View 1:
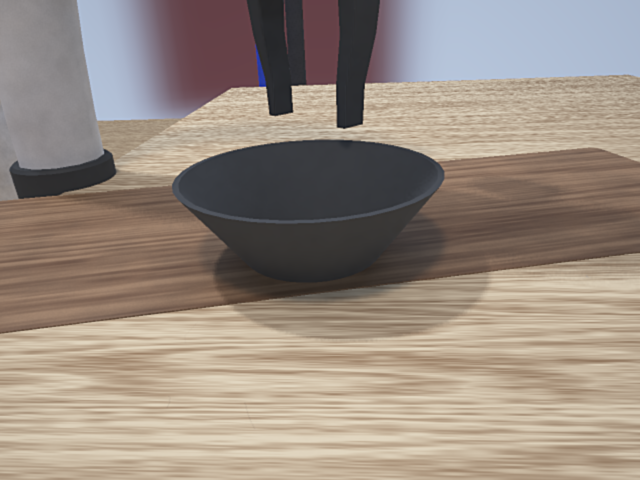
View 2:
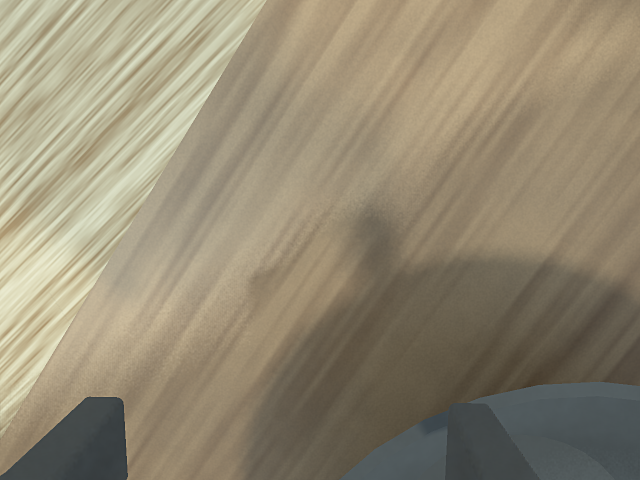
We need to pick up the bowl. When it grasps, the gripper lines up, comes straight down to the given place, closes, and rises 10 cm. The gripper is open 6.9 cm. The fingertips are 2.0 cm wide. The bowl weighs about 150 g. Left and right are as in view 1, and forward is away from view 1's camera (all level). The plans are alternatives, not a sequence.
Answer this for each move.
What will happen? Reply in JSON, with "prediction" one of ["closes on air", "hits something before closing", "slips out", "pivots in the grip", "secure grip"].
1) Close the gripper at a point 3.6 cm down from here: {"prediction": "hits something before closing"}
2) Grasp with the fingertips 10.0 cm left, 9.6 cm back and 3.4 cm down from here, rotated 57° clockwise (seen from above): {"prediction": "closes on air"}
